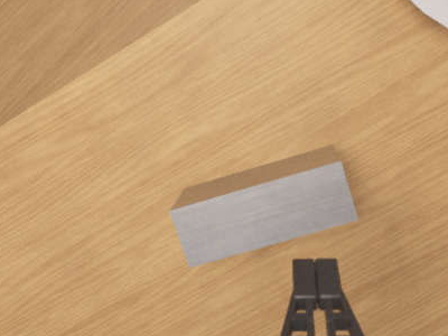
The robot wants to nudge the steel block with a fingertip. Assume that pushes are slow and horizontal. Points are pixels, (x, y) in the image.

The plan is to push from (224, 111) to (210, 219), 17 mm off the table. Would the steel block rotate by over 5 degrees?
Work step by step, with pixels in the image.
In the image, it goes mostly down.
The center of mass is at (265, 202).
The push's line passes left of the center of mass.
Pushing down, left of the center of mass, turns it counterclockwise.
Answer: Yes.
